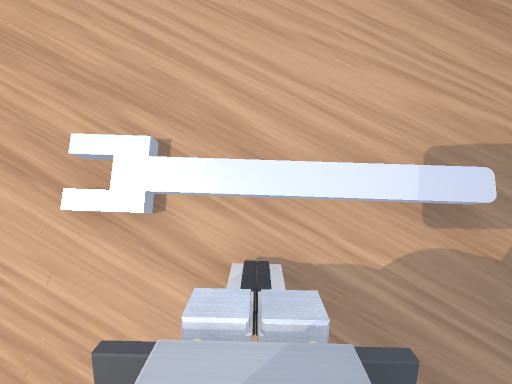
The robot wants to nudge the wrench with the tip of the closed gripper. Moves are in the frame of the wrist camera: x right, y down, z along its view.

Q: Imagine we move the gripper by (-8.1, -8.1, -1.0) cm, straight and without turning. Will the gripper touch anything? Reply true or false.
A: false
